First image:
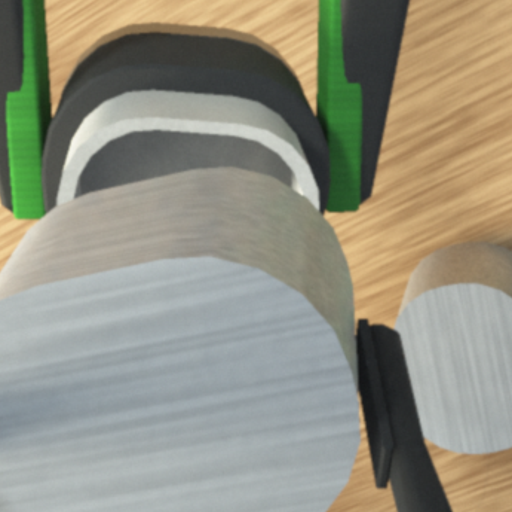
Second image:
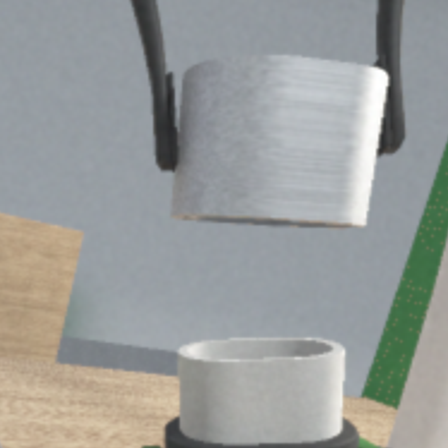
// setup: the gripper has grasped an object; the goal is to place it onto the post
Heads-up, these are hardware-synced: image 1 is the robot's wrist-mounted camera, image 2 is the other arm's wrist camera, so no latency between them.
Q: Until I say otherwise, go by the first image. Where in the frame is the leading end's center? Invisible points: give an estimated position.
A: [177, 308]
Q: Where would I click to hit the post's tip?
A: [187, 216]
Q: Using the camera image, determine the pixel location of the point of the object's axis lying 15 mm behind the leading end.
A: [161, 361]
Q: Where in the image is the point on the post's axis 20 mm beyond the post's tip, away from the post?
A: [190, 263]
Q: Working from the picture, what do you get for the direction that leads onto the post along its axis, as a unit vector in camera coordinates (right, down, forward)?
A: [0.01, -0.33, 0.94]
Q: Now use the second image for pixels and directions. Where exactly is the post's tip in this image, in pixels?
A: [258, 348]
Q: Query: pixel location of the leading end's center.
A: [265, 222]
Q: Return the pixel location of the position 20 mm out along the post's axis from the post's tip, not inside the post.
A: [260, 258]
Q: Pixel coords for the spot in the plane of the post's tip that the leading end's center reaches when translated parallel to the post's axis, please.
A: [263, 345]
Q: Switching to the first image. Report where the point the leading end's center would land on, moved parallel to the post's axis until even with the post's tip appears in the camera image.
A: [175, 237]
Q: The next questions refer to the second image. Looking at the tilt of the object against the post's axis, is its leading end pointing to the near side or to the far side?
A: Near side
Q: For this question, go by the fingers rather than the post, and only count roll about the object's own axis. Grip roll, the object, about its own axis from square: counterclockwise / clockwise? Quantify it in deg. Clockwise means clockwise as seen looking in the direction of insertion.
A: Counterclockwise, 15°
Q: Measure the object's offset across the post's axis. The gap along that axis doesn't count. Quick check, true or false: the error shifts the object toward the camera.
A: False
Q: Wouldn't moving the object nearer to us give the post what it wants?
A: Yes
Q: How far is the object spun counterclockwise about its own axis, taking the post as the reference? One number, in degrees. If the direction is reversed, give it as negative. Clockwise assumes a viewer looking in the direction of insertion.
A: 19
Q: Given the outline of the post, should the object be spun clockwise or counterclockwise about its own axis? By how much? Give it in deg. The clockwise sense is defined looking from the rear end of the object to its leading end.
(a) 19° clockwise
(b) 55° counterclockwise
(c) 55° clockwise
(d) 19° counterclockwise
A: a
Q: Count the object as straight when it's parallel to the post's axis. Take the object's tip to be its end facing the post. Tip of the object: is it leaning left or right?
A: Left.
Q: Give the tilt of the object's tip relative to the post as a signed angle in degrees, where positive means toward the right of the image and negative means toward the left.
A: -6°
